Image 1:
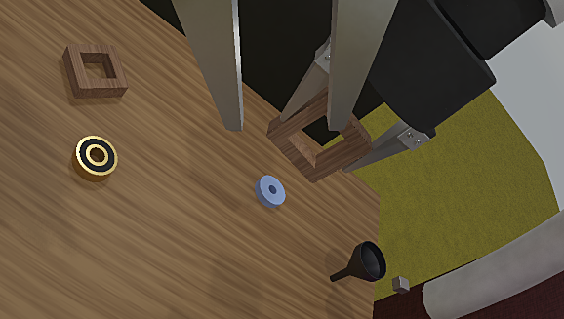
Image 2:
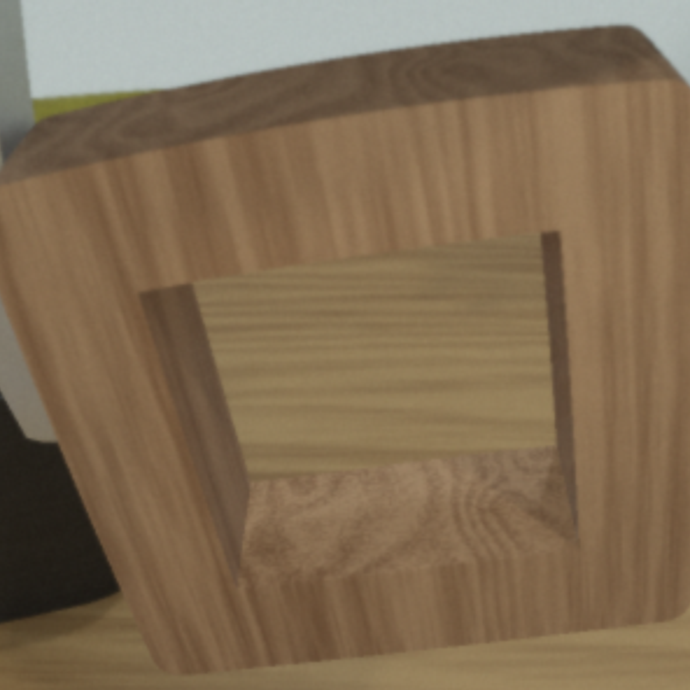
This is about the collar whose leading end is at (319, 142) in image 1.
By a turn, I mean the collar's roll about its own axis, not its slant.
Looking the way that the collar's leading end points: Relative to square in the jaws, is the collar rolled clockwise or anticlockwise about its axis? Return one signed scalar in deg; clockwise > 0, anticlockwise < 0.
-9

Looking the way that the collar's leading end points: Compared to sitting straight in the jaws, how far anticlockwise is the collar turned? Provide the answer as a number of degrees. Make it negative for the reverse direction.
9
